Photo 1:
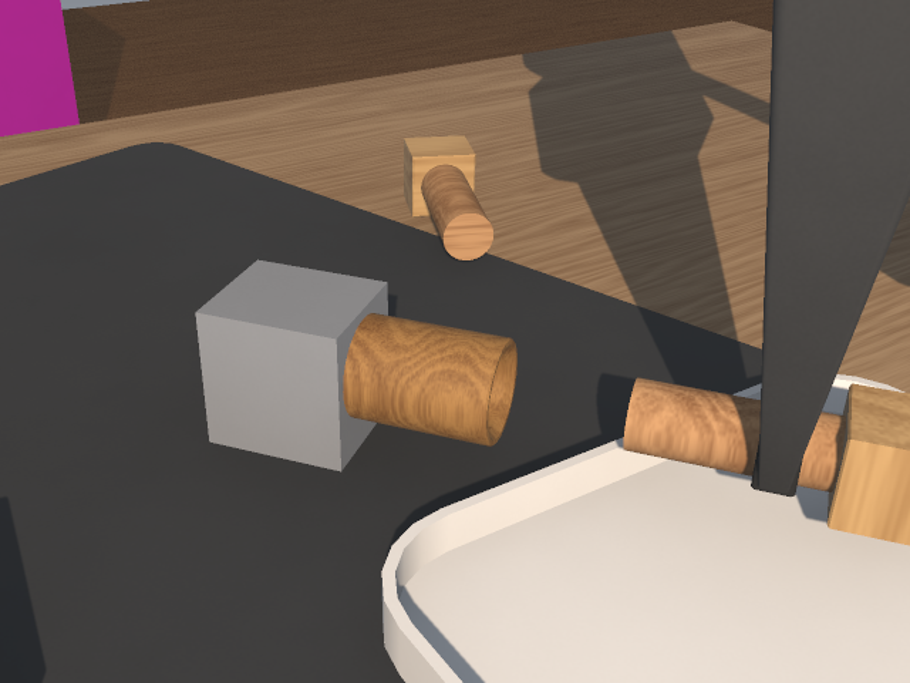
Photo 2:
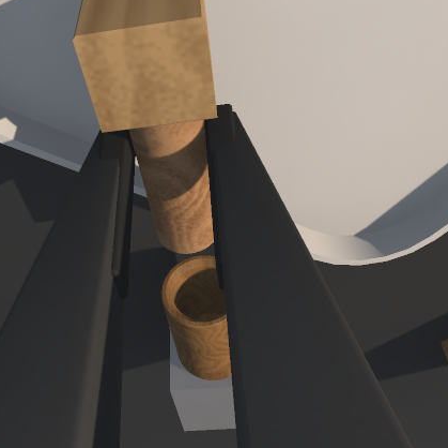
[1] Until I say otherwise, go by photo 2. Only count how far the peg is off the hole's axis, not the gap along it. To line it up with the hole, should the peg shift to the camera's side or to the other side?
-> the other side
